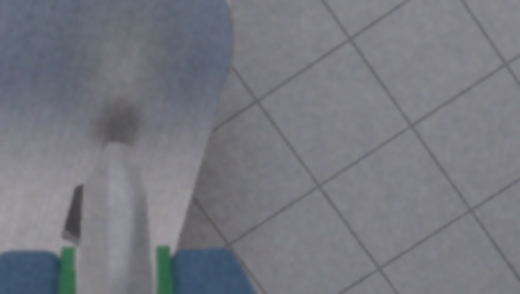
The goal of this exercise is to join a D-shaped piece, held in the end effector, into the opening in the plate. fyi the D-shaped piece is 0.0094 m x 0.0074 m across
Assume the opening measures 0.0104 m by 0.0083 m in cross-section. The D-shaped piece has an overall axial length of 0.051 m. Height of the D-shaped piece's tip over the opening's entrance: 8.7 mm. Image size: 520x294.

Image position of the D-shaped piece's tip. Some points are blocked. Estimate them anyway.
(112, 171)

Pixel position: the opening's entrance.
(89, 216)

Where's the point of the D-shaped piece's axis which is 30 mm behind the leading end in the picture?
(112, 279)

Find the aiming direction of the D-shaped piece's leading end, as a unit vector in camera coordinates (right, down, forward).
[-0.01, -0.19, 0.98]

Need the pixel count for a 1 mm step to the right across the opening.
6.5

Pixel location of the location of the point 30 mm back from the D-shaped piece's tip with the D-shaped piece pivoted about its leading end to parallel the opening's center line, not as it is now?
(107, 278)

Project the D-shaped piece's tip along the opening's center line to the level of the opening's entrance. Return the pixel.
(113, 147)

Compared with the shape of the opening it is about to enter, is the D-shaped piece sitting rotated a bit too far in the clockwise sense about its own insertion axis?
Yes

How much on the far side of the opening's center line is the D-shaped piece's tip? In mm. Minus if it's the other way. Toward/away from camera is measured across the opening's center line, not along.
-11.5

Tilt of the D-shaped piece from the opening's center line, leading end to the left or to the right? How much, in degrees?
left, 1°

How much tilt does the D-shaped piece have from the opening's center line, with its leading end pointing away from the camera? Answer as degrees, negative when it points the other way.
0
